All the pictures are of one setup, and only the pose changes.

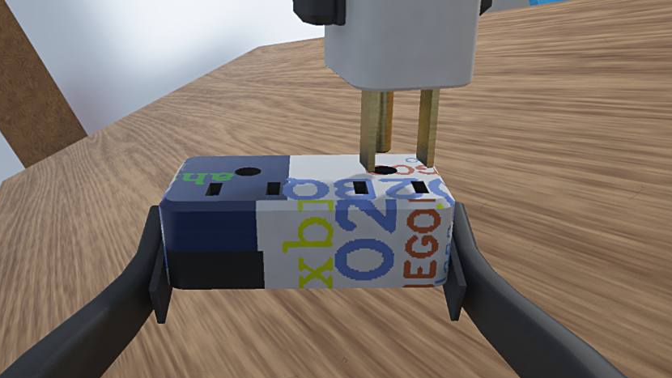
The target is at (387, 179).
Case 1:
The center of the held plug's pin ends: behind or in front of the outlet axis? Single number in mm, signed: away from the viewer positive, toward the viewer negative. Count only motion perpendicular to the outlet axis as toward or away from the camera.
-0.2
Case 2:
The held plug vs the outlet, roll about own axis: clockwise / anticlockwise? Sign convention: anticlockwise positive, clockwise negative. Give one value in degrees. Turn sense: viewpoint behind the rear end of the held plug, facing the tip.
10.9
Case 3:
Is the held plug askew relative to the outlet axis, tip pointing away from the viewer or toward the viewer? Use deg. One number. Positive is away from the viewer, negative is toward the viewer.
0.0
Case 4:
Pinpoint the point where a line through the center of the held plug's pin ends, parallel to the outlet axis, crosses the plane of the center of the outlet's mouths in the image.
(387, 179)

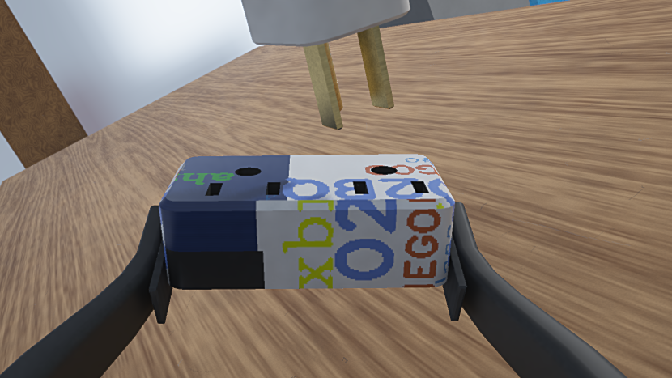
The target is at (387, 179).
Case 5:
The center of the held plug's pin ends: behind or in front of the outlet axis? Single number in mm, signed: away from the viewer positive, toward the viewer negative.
2.0
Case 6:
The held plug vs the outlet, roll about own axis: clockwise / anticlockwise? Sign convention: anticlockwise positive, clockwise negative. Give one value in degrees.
27.2
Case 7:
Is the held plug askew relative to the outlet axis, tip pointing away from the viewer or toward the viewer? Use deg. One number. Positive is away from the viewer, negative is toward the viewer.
1.6
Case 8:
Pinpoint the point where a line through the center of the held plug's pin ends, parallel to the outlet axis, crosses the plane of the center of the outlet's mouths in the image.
(345, 174)

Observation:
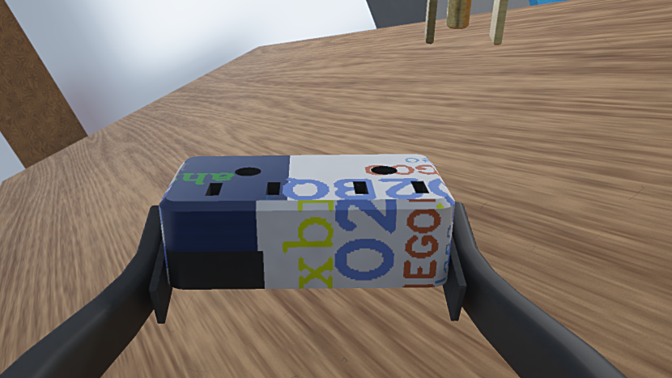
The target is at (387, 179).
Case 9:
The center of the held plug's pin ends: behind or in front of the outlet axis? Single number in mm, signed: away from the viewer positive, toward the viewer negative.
4.1
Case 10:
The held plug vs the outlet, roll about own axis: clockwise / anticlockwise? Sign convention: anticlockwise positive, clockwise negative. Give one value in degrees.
-7.5
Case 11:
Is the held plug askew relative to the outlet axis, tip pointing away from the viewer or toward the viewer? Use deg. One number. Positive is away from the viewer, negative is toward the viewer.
6.7
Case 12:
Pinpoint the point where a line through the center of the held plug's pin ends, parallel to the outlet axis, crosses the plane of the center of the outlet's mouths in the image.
(446, 176)

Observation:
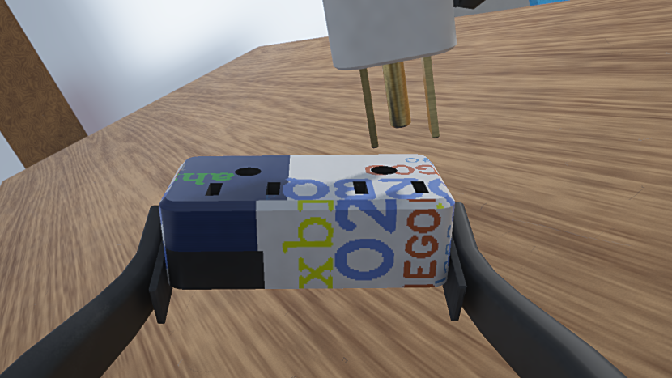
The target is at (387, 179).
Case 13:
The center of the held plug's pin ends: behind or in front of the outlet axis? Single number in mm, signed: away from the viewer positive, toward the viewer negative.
4.6
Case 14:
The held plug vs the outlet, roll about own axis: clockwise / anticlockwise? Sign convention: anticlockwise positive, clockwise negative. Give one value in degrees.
-4.4
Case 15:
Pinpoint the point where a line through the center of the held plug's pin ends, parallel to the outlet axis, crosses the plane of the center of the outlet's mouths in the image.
(400, 172)

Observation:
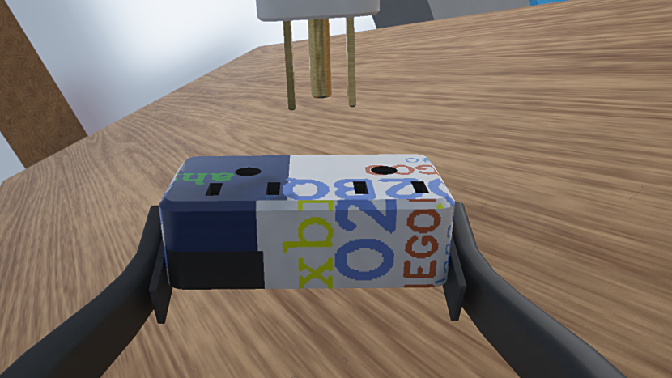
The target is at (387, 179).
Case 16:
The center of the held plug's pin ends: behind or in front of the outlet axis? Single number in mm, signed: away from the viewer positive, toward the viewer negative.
6.0
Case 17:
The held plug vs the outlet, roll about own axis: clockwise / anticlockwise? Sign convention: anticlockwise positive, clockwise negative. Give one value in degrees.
-0.9
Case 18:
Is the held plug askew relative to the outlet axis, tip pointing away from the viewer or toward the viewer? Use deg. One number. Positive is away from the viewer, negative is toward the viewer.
-2.3
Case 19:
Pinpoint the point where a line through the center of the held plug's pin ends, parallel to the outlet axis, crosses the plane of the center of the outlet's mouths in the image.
(321, 169)

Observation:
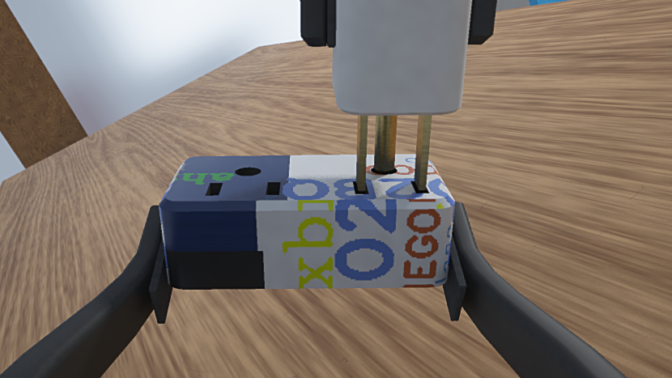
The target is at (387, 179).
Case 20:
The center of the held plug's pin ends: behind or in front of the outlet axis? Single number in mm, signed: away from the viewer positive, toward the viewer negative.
0.0
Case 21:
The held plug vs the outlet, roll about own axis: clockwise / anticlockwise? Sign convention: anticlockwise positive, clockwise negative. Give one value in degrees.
0.0
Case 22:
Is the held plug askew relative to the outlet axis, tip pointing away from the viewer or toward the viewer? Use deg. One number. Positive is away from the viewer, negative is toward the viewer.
0.0
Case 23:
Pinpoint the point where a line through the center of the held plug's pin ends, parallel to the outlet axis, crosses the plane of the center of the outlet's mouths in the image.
(387, 179)

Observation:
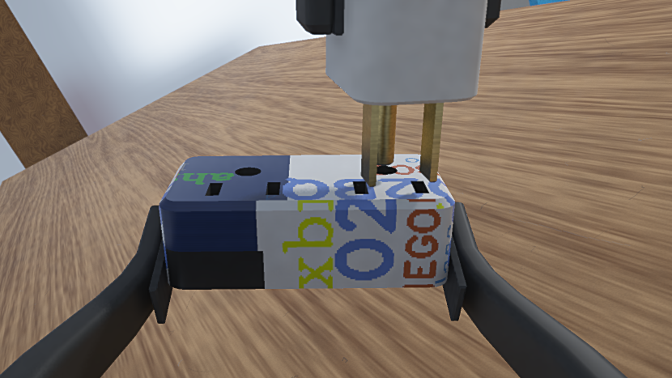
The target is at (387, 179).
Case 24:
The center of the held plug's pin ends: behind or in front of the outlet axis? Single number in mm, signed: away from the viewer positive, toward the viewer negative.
-4.8
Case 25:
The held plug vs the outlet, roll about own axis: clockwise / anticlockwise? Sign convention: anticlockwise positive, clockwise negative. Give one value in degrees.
9.8
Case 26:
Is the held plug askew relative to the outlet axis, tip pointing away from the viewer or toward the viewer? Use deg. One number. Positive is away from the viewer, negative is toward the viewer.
0.0
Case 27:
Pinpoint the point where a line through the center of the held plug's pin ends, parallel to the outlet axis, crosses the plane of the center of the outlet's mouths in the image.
(390, 186)

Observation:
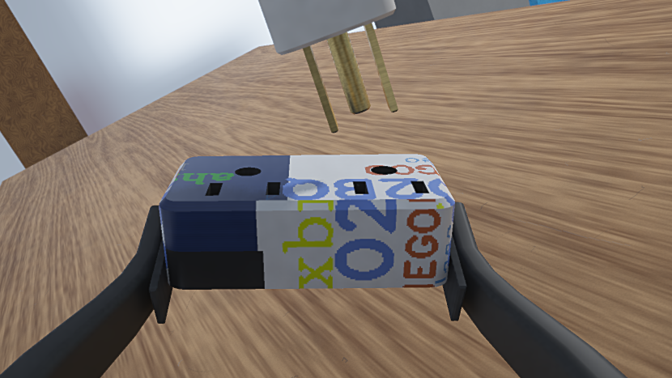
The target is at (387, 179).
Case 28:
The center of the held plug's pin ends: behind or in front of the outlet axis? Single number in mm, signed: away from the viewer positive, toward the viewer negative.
1.3
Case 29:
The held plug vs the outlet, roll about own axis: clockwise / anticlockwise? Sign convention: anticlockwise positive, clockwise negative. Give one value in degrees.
-1.1
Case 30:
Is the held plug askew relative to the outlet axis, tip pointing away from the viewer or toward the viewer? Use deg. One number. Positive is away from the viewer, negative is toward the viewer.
-2.9
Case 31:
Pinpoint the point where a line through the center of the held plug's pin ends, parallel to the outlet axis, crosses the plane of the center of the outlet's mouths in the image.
(360, 176)
